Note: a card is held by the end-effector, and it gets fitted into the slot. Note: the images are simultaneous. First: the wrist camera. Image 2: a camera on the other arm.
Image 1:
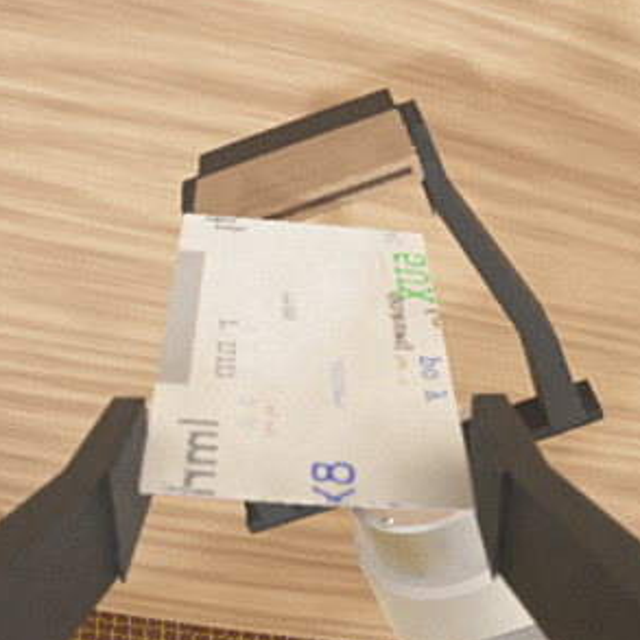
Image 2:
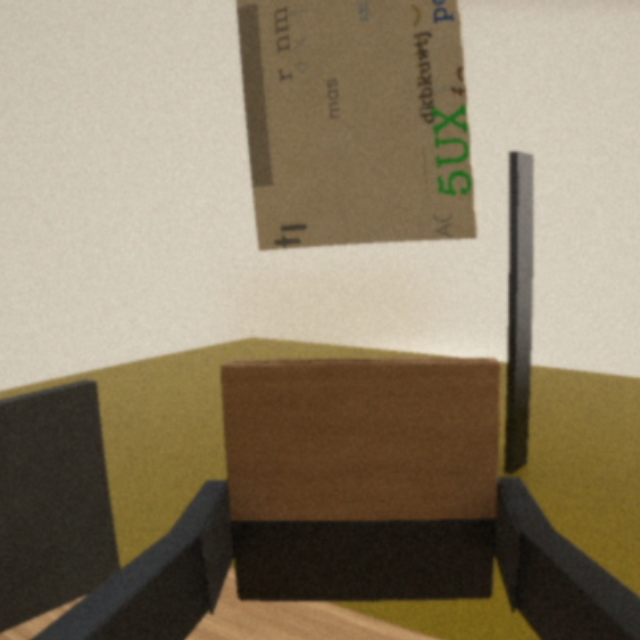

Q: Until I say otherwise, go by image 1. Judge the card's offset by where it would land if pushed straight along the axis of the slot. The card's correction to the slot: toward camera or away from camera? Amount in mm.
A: Away from camera, 7.0 mm.
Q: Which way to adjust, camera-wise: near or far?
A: Far.
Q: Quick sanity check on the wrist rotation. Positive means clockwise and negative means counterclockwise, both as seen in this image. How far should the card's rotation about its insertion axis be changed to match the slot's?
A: -26°
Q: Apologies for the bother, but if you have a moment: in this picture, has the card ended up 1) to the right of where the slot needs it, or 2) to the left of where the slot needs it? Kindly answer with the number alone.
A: 2
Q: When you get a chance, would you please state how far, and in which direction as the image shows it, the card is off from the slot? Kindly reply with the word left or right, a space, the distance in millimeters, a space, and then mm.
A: left 1.4 mm
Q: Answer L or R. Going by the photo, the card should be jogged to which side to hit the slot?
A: R
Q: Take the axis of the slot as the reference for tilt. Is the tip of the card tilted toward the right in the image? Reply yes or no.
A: yes
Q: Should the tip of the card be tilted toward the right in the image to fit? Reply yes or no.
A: no
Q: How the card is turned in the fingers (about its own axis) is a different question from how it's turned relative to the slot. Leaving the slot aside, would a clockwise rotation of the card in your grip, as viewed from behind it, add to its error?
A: Yes
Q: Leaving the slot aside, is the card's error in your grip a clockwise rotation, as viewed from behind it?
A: Yes
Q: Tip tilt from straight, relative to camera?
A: 5° toward the camera.
